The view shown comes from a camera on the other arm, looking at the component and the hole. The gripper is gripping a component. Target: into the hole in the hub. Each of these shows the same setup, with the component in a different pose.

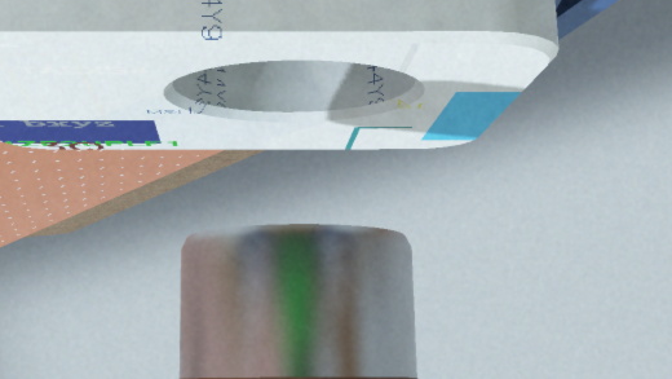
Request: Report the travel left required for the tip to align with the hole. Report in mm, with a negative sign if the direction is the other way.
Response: 0.0

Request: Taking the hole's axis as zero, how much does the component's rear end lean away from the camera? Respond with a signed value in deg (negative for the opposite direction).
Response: 0

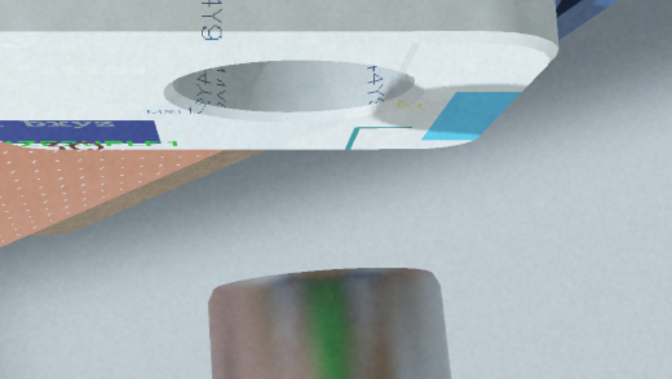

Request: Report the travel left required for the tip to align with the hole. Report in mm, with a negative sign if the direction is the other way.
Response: +1.9

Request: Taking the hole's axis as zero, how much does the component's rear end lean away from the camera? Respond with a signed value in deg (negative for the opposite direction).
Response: -2

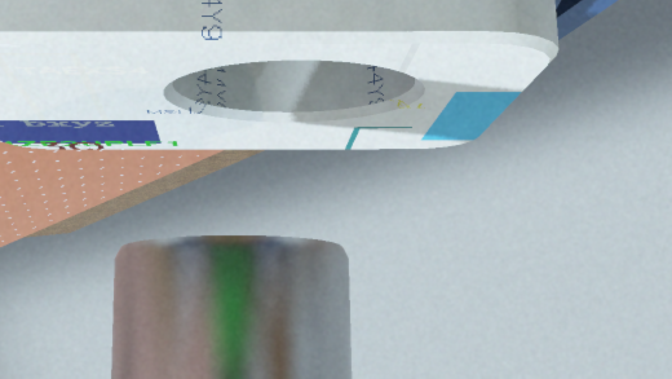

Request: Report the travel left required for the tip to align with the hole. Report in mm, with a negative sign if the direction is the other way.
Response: -4.7

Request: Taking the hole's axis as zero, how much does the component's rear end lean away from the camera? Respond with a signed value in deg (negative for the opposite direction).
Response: 0

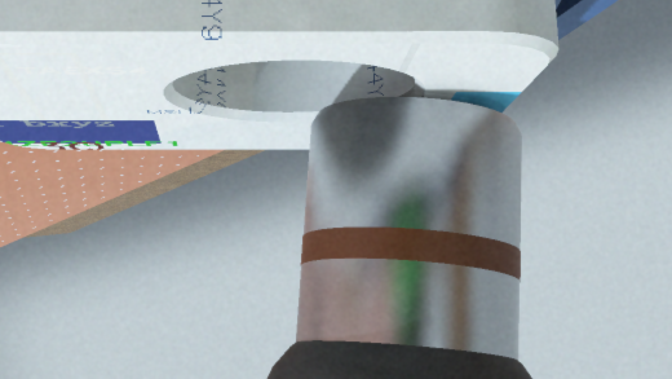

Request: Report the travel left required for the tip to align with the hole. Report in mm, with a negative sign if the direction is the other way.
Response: +9.5

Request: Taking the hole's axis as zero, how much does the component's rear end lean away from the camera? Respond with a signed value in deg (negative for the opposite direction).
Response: -2
